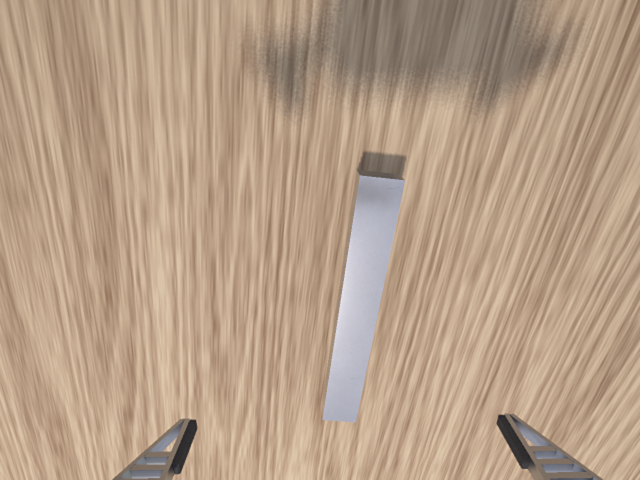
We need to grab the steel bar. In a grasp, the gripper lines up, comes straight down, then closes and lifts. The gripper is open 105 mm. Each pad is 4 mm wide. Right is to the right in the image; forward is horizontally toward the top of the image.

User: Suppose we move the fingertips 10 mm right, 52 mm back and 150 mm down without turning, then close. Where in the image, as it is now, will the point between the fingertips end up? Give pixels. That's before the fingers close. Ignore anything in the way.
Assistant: (343, 308)

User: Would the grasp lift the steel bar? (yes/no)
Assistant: yes

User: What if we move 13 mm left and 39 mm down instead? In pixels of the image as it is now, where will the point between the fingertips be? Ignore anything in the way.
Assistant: (311, 346)
